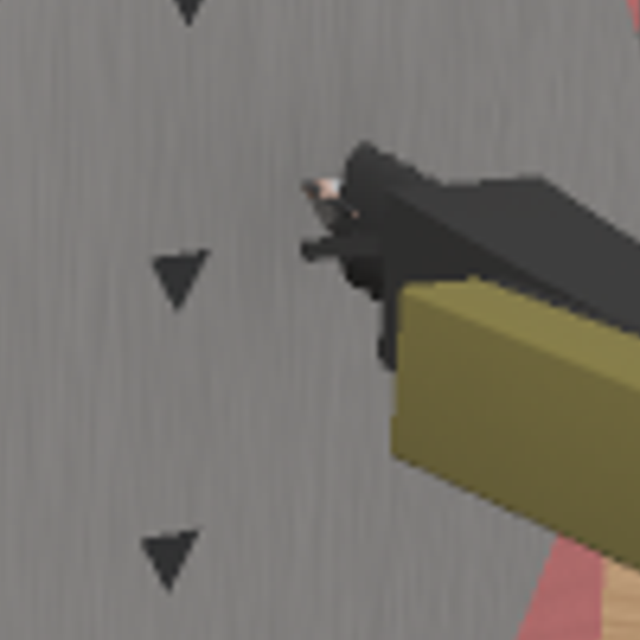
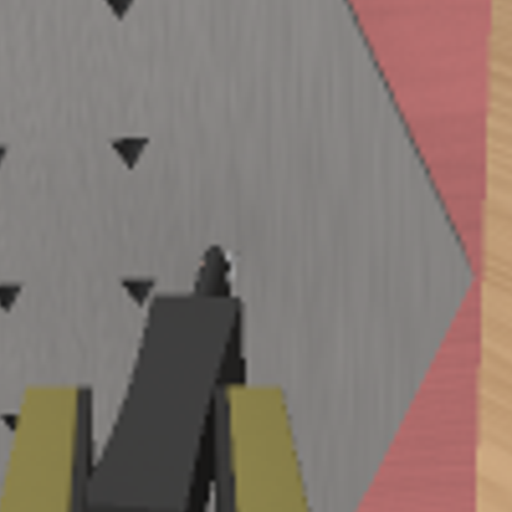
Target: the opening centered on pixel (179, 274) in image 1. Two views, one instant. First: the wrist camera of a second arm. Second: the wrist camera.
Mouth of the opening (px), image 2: (139, 288)
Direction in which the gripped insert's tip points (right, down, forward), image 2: [0.19, -0.41, 0.89]
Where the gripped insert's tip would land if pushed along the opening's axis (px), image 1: (315, 191)
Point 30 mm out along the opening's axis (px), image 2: (137, 433)

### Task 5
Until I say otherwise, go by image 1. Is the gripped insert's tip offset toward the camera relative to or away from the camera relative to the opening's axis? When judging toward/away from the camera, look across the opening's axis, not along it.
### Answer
Away

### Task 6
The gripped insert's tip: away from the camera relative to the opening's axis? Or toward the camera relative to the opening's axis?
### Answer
Away
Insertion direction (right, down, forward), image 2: [0.00, -0.41, 0.91]
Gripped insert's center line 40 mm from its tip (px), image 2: (163, 458)

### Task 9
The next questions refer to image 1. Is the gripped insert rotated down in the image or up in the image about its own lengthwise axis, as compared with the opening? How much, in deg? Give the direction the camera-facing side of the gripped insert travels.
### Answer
Hard to tell from this view: probably between 24° up and 6° down. A closer look or another angle would help.
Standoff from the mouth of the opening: 1.3 mm

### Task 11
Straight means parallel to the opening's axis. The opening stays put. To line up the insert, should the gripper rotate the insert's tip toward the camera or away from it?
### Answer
Rotate the tip 10° toward the camera.
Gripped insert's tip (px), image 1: (327, 196)
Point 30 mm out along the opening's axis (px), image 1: (484, 408)
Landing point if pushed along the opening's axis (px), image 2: (222, 255)
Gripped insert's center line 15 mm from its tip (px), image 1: (438, 259)

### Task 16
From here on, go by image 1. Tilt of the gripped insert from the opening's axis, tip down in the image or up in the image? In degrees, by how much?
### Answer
Up, 5°

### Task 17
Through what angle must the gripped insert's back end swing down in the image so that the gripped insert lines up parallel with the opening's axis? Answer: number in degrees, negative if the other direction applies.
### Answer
-5
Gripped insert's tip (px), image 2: (222, 260)

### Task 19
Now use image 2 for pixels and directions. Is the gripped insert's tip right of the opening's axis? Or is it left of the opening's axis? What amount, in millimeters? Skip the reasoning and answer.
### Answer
Right, 10.7 mm

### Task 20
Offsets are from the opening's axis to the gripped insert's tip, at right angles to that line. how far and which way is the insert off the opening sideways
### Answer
10.7 mm right

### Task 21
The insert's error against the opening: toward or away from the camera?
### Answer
Toward

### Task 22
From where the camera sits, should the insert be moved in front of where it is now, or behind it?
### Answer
behind
